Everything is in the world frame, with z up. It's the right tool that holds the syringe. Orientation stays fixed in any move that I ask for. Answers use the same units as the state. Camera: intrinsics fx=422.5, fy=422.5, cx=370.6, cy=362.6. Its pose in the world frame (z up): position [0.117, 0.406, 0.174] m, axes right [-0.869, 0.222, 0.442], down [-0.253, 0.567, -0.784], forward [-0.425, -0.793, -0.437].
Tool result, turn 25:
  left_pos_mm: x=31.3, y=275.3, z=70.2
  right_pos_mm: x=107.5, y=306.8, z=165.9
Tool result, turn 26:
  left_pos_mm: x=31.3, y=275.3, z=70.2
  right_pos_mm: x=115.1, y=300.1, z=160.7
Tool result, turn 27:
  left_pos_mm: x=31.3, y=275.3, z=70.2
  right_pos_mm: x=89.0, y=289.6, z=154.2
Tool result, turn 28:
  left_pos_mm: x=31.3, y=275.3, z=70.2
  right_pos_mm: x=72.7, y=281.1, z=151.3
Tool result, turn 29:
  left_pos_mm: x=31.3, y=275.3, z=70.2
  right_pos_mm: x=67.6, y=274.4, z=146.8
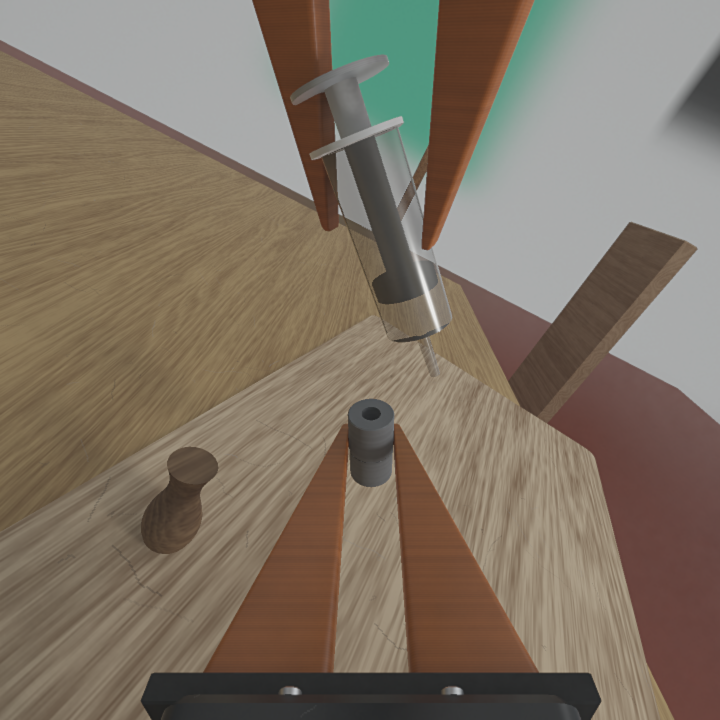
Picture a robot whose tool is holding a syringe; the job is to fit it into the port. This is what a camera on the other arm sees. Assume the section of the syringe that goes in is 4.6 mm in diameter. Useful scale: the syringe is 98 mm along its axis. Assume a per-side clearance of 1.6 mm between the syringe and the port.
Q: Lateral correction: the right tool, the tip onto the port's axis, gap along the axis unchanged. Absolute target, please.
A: x=88.1, y=268.0, z=136.4

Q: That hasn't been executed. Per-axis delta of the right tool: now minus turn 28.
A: x=-5.1, y=-6.7, z=-4.5

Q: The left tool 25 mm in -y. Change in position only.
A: x=0.0, y=-25.0, z=0.0
